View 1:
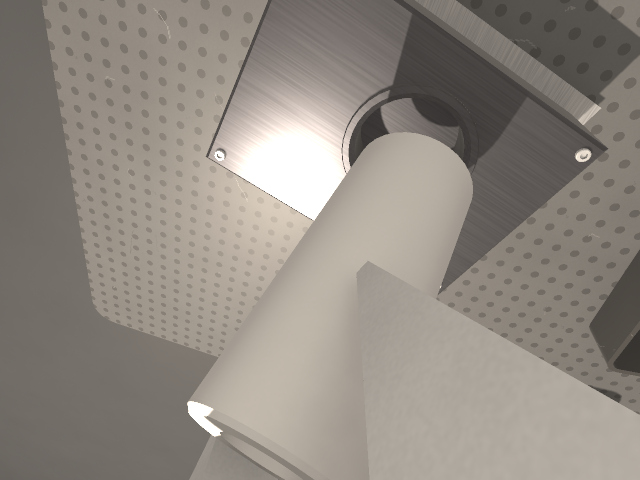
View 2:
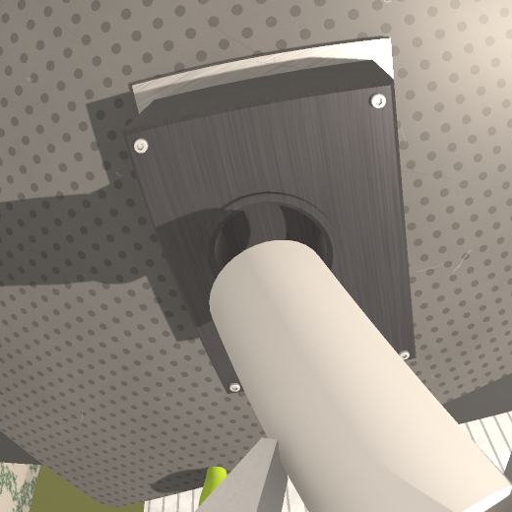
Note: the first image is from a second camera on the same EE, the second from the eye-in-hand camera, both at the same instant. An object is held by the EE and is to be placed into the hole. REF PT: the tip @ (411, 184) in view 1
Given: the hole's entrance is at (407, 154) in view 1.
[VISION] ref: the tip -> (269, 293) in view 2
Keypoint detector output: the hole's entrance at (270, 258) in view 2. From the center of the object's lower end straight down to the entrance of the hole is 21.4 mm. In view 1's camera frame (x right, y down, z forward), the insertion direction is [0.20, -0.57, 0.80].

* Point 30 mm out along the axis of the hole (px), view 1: (406, 194)
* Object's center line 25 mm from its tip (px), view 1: (382, 239)
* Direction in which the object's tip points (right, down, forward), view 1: [0.45, -0.69, 0.57]
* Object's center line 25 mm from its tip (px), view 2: (304, 351)
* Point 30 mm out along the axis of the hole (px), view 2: (270, 317)
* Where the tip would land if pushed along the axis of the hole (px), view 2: (269, 254)
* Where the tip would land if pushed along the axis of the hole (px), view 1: (411, 157)
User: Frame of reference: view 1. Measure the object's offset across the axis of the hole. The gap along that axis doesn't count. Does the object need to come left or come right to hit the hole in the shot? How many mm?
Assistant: Left, 1.4 mm
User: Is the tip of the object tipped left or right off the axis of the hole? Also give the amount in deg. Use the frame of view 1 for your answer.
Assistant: 17.2 degrees right
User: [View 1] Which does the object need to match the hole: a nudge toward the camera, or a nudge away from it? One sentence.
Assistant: It needs a nudge toward the camera.
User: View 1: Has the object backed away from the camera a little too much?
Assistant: Yes
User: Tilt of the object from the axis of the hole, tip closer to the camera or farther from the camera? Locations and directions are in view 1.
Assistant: Closer
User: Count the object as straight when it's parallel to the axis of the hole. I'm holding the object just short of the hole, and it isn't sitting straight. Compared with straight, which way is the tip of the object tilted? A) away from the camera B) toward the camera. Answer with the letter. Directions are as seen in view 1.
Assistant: B
